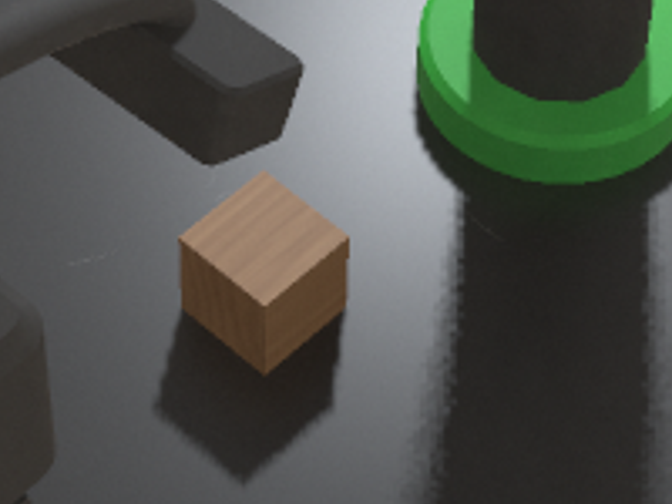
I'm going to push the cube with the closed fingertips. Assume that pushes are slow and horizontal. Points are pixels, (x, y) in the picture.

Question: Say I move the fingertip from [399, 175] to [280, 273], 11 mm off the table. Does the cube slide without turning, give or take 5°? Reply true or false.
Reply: true
